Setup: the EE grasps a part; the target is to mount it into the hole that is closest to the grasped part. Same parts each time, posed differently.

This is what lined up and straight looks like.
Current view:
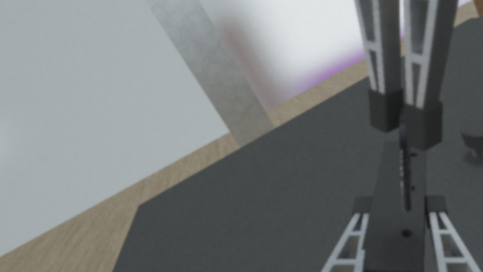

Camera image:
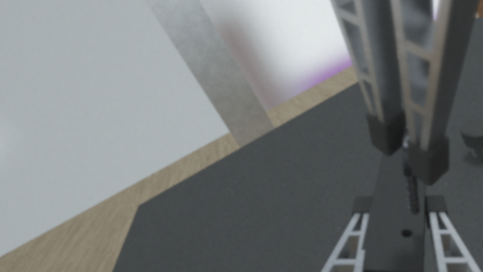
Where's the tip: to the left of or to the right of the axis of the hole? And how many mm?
3 mm right
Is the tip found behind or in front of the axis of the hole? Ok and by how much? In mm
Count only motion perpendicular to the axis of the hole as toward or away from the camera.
0 mm
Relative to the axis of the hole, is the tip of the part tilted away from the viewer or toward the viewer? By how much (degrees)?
18° away

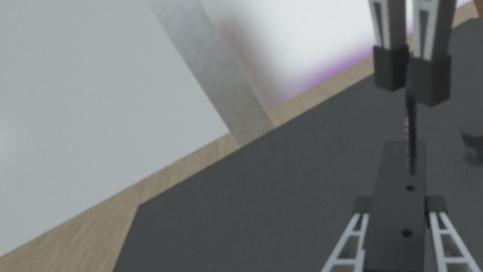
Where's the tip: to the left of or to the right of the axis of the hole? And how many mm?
2 mm right
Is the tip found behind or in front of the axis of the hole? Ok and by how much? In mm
2 mm behind
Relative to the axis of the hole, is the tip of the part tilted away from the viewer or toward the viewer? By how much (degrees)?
2° away

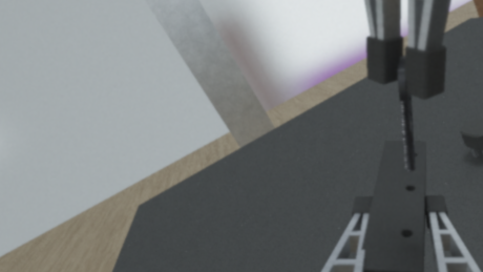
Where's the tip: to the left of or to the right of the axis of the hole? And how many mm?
2 mm right
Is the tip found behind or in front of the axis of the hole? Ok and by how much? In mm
0 mm
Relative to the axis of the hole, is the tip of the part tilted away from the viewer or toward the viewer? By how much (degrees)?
2° away

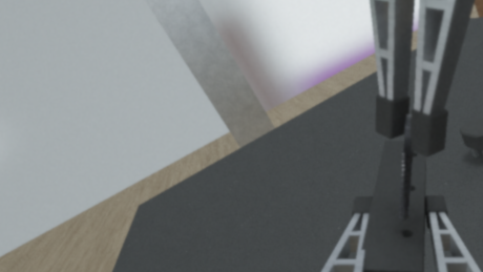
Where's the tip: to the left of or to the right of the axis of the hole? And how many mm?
1 mm left
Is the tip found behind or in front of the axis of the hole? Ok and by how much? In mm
0 mm
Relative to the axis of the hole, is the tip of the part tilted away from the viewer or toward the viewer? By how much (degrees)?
5° toward

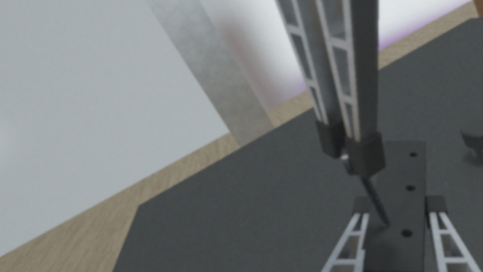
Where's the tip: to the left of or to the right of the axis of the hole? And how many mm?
8 mm left
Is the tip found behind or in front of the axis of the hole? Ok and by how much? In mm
5 mm behind
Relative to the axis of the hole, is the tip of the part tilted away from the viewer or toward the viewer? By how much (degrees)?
2° away
